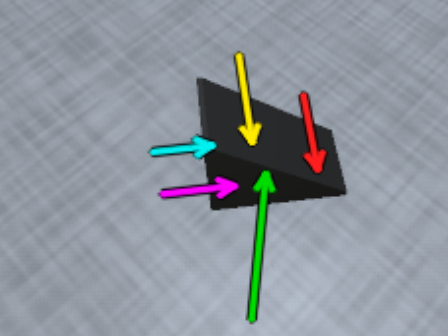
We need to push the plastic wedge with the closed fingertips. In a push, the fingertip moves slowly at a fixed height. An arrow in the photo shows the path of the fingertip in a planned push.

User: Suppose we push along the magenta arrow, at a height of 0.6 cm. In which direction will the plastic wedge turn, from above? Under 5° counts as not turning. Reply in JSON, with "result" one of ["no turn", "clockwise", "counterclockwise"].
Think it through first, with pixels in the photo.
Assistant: The push goes from (162, 194) to (234, 185).
In the photo, it goes mostly right.
The center of mass is at (254, 152). Projected to the push's height, it's at (254, 165).
The push's line passes below the center of mass.
Pushing right, below the center of mass, turns it counterclockwise.
Answer: {"result": "counterclockwise"}
